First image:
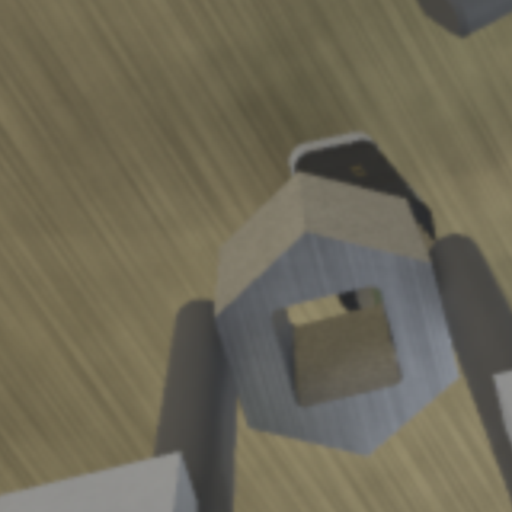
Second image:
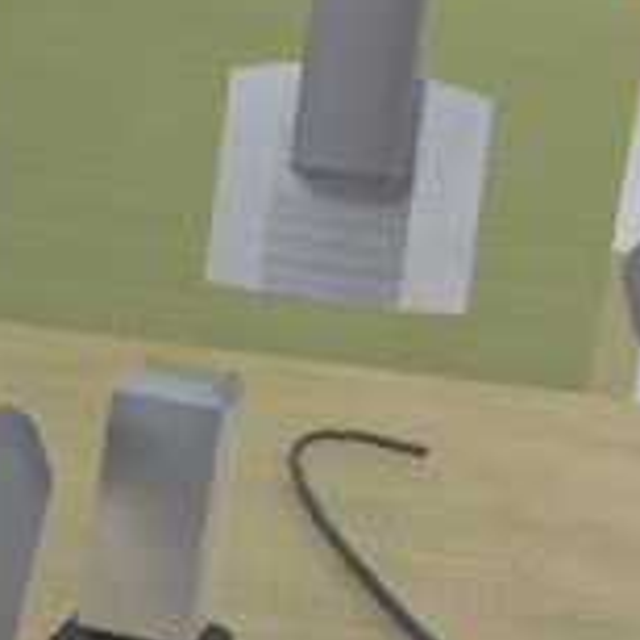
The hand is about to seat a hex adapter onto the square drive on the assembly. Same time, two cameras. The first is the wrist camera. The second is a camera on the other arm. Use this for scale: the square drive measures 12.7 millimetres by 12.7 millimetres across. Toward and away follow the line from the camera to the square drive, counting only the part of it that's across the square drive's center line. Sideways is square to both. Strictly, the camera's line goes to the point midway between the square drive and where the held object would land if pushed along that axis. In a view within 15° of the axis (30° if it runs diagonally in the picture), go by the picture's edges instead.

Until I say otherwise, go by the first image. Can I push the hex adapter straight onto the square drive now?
No. Tilt the hex adapter's back end 5 deg right, pivoting on its leading end. Twist it 4 deg clockwise, as seen from its back end. Move the hex adapter 9.0 mm right and 16.5 mm away from the camera. Then slide it straight on.
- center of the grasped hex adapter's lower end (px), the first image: (325, 272)
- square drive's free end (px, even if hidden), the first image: (423, 318)
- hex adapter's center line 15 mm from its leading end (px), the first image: (332, 316)
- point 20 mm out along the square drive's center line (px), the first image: (455, 371)
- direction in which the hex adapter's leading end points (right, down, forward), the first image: [0.00, -0.32, 0.95]
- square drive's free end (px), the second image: (182, 371)
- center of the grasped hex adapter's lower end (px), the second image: (333, 299)
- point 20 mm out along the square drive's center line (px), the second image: (210, 184)
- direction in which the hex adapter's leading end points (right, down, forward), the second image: [-0.13, 0.99, 0.01]
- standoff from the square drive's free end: 8.7 mm
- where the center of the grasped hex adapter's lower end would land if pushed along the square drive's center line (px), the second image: (321, 375)
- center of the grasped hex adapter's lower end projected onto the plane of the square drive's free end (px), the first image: (317, 253)
